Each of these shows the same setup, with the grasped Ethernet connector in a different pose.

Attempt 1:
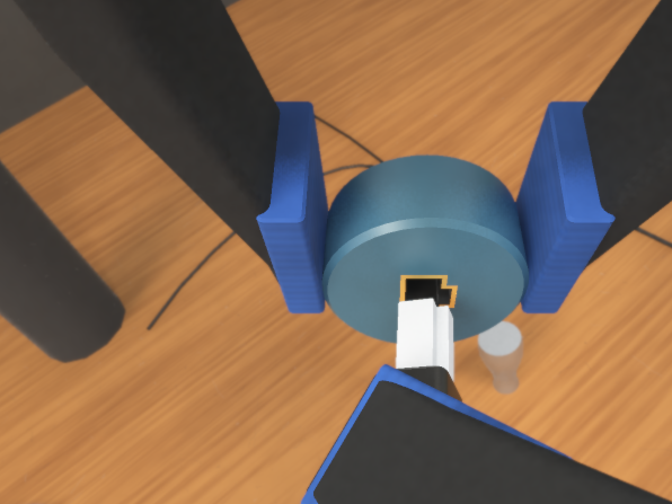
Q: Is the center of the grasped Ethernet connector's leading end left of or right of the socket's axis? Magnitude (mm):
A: 0.0 mm

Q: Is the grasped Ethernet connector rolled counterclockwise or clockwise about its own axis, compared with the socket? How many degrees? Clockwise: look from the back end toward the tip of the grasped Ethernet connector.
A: 16.5° counterclockwise

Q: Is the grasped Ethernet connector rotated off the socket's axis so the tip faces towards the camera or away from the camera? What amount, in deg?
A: 5.2° towards

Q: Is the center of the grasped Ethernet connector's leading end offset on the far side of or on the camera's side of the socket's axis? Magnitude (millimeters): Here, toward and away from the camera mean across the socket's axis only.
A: 0.0 mm
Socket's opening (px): [422, 296]
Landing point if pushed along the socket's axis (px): [422, 296]
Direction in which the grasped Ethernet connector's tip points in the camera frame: [0.05, -0.86, 0.51]
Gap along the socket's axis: 4.2 mm

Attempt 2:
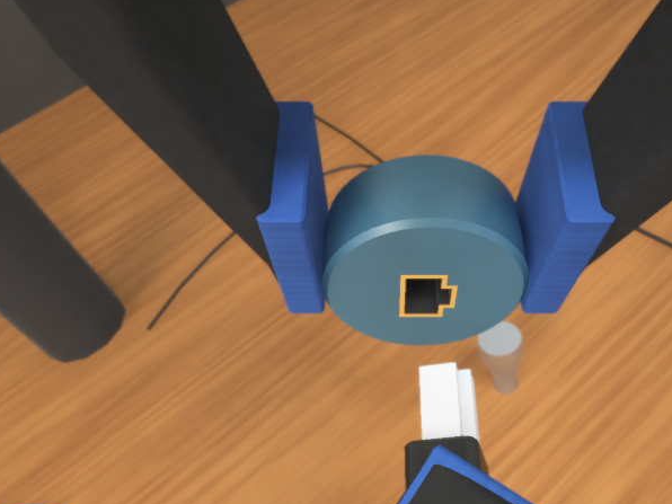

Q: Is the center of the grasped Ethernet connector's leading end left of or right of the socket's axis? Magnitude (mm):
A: 3.1 mm right

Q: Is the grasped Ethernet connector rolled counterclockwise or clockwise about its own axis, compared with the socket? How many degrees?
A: 14.9° counterclockwise

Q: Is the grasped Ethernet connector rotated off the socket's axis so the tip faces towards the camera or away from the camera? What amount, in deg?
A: 2.0° towards

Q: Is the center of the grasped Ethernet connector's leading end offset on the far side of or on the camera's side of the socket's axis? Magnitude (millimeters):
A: 4.8 mm to the far side
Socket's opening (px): [422, 296]
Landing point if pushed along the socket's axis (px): [438, 309]
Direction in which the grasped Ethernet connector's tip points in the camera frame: [0.00, -0.83, 0.56]
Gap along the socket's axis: 15.8 mm

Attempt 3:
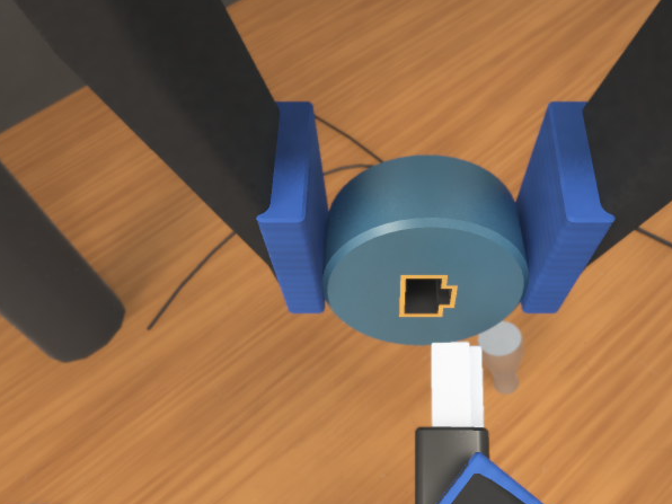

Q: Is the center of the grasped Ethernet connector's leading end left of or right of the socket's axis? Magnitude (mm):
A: 4.9 mm right

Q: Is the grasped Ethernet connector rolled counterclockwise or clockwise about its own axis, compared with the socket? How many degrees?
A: 7.1° counterclockwise

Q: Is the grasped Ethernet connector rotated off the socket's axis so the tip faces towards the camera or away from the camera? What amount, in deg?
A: 19.2° towards
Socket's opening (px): [422, 296]
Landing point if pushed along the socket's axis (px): [446, 296]
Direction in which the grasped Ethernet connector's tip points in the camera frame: [0.02, -0.96, 0.29]
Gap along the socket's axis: 12.2 mm
